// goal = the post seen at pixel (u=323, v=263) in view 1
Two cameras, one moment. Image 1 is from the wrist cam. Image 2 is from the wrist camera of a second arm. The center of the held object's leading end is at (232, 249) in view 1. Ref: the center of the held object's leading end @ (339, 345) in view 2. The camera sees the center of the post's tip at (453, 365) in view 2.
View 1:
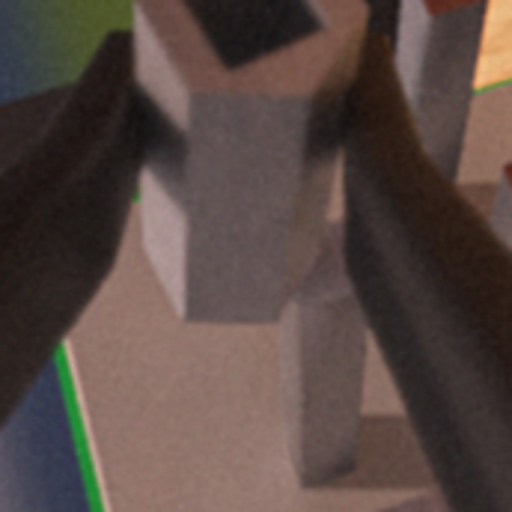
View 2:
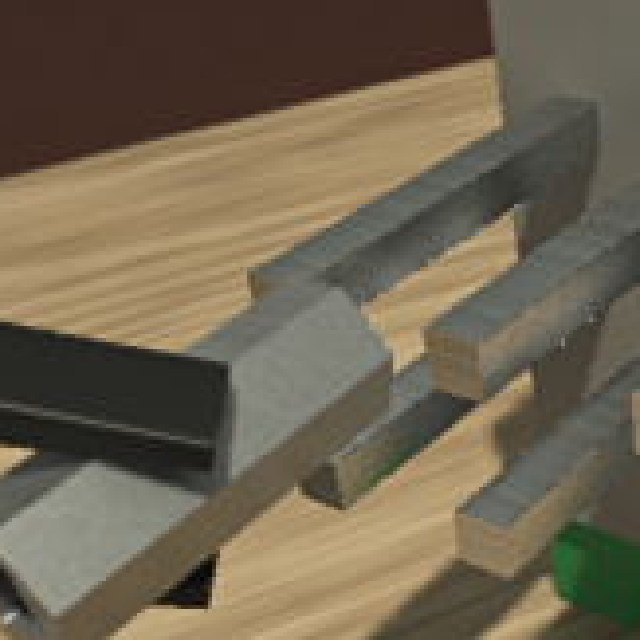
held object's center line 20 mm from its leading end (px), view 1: (239, 164)
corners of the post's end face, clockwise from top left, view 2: (421, 325), (477, 342), (486, 405), (431, 386)
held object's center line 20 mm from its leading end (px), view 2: (216, 437)
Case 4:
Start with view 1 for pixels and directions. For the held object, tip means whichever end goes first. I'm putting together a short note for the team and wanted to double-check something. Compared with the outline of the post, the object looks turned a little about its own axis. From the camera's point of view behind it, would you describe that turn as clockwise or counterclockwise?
Counterclockwise
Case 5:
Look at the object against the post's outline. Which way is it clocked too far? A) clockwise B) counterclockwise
B
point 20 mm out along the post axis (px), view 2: (351, 441)
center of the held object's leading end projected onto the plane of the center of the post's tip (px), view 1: (238, 308)
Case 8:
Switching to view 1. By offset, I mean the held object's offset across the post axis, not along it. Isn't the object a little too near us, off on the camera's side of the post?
Yes
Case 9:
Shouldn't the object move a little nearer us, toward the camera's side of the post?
No
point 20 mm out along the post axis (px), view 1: (325, 189)
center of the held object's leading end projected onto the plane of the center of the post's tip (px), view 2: (430, 284)
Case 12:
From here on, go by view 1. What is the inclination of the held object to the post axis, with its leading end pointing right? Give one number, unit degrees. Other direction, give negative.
-4
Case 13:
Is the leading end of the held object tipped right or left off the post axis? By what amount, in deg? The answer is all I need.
left, 4°
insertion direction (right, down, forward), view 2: [0.56, -0.54, 0.63]
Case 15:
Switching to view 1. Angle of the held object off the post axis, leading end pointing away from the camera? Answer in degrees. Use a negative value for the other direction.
0
